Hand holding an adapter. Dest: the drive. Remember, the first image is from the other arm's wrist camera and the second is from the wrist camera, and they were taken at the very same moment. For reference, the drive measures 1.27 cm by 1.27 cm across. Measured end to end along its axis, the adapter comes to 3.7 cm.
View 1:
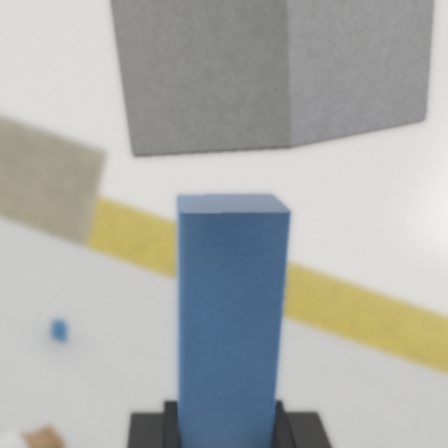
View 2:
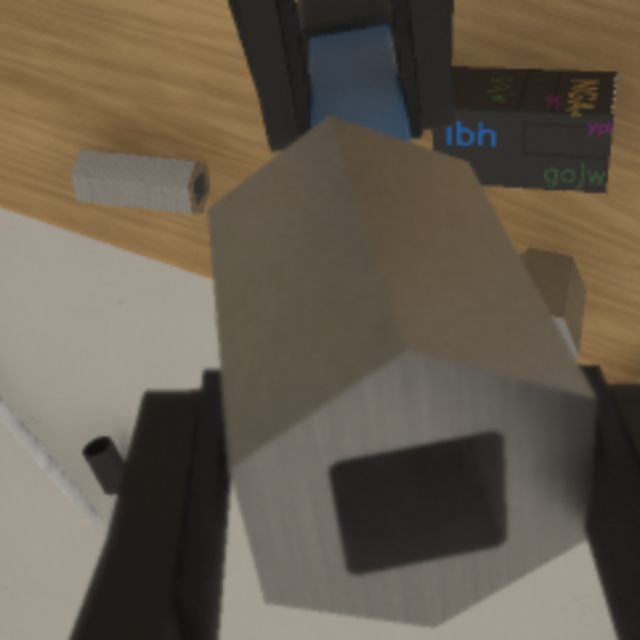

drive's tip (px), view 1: [229, 202]
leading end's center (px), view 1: [266, 133]
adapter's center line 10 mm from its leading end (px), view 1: [261, 21]
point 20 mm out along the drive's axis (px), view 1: [237, 7]
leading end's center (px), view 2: [347, 247]
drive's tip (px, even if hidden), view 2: [376, 257]
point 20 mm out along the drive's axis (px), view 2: [388, 369]
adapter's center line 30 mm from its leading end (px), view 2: [403, 442]
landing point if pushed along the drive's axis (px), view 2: [344, 206]
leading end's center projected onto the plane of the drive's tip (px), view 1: [261, 214]
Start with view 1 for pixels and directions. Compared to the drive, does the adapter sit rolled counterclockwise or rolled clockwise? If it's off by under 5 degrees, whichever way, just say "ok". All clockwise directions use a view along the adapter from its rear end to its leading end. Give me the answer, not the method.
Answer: ok
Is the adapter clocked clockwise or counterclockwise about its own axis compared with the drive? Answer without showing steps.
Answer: clockwise
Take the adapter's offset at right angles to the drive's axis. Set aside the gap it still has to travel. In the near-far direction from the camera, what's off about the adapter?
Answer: It's too near the camera.
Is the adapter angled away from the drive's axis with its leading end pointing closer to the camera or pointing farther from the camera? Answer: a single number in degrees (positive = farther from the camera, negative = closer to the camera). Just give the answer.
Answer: +1
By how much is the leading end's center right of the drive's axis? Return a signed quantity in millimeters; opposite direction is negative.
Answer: +3.6
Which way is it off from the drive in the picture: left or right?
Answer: Right
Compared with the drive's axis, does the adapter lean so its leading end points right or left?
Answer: right
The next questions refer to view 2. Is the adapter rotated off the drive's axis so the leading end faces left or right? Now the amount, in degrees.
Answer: left, 7 degrees
